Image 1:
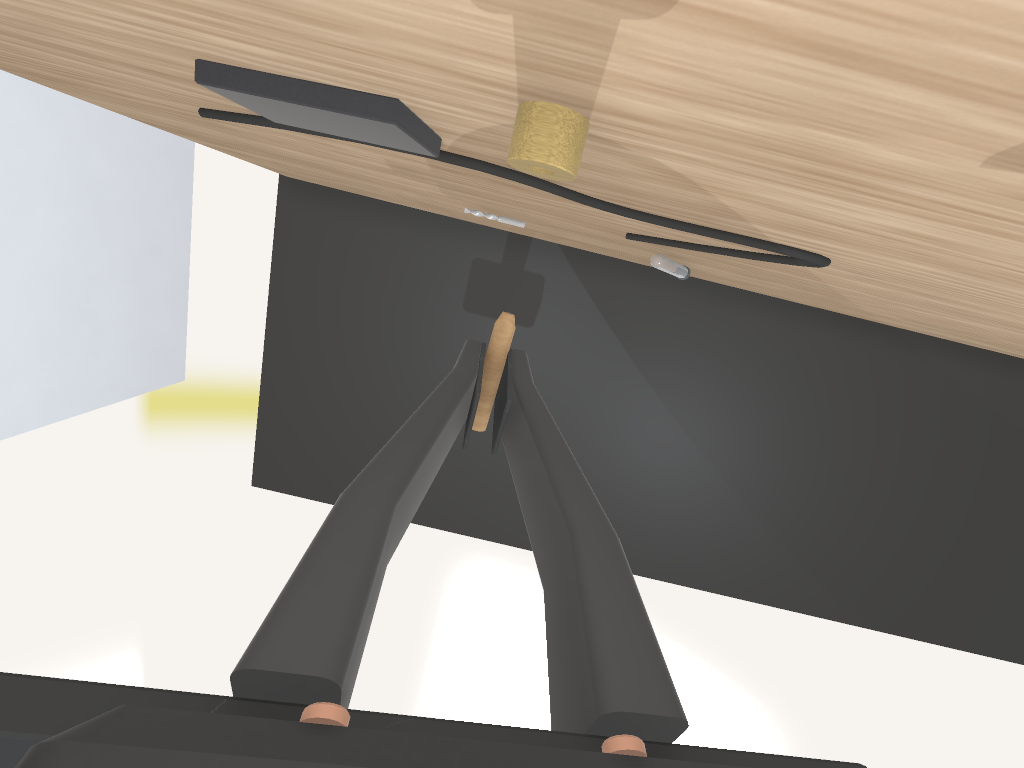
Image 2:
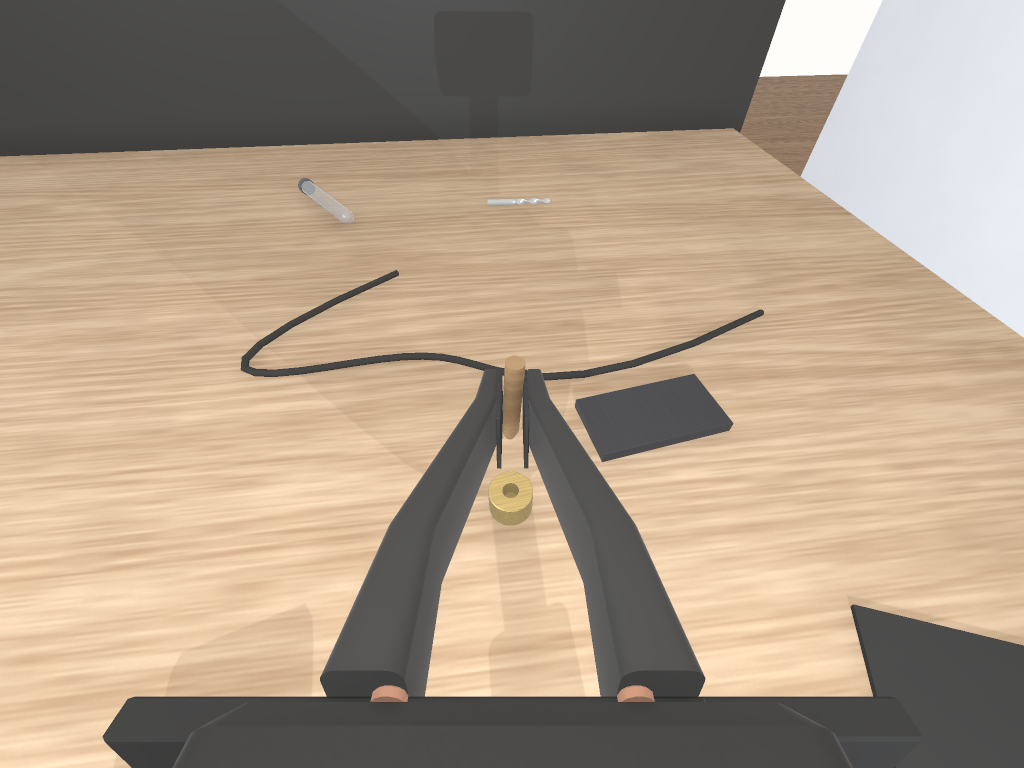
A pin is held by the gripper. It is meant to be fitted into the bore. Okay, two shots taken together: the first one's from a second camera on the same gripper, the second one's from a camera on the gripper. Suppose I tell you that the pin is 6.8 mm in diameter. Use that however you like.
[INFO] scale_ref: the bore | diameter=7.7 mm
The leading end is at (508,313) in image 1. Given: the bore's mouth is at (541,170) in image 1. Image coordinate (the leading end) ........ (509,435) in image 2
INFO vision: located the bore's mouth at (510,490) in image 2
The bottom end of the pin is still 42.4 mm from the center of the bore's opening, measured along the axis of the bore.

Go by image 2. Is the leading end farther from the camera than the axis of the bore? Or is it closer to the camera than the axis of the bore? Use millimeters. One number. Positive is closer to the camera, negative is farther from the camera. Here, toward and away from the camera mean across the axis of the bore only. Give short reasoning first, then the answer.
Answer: Image 2: leading end at (509,435), bore at (510,490)
Image 1: leading end at (508,313), bore at (541,170)
Let g be the gap along the axis, d the offset away from image 2's camera, and s the offset to the right in image 2
s ≈ -0.2 mm
In image 2 it looks 21.1 mm out along the axis: 0.49 g + 0.87 d = 21.1
In image 1 it looks 41.6 mm out along the axis: 0.98 g + 0.19 d - 0.01 s = 41.6
Solving: g = 42.4 mm, d = 0.4 mm
So: -0.4
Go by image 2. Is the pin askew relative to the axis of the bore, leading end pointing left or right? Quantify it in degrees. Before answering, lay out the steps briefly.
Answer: Leading end at (509,435)
30 mm back along its center line: (513,383)
If it were straight, that would be at (509,383)
The difference has a component of 4.4 px right
At about 2.9 px/mm, that's 4.4 / 2.9 = 1.5 mm
Its tail end leans asin(1.5 / 30) = 3° that way, so its leading end points left
So: 3° left
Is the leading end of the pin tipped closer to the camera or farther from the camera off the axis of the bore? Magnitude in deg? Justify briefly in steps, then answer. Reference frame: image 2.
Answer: Leading end at (509,435)
30 mm back along its center line: (513,383)
If it were straight, that would be at (509,383)
The difference has a component of 0.3 px farther from the camera
At about 2.12 px/mm, that's 0.3 / 2.12 = 0.1 mm
Its tail end leans asin(0.1 / 30) = 0° that way
So: 0°
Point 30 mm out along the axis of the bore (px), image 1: (517,274)
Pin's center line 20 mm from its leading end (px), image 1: (491,372)
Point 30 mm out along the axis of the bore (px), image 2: (510,453)
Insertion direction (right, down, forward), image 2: [0.00, 0.69, 0.73]
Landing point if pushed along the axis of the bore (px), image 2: (510,489)
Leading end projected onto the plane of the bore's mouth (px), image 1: (541,171)
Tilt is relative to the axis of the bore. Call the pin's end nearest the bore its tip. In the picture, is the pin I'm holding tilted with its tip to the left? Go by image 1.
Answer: No
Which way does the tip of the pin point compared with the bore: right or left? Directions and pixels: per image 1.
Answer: Right
